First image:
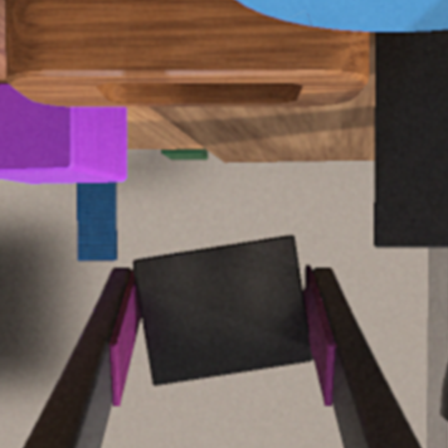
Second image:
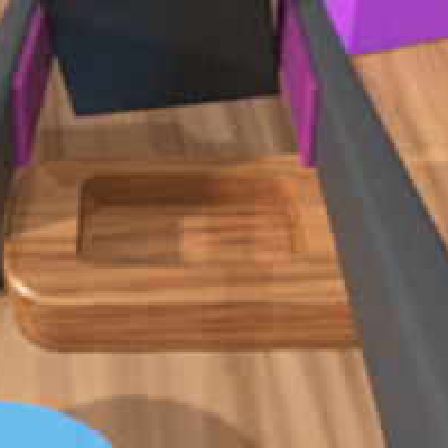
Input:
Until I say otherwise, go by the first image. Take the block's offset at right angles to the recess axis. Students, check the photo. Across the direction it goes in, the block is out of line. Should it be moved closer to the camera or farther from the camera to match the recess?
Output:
Closer
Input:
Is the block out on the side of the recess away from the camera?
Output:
Yes
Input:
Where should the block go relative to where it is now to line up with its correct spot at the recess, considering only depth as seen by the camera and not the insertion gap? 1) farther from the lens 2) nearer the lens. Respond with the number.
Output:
2
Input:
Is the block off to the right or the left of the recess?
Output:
It's off to the right.
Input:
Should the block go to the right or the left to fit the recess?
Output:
It should go to the left.
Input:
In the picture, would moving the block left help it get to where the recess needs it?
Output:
Yes
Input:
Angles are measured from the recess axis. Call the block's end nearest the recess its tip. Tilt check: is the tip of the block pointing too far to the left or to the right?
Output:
left
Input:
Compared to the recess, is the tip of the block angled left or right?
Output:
Left.
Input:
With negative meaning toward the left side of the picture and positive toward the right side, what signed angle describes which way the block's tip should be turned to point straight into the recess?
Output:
+9°
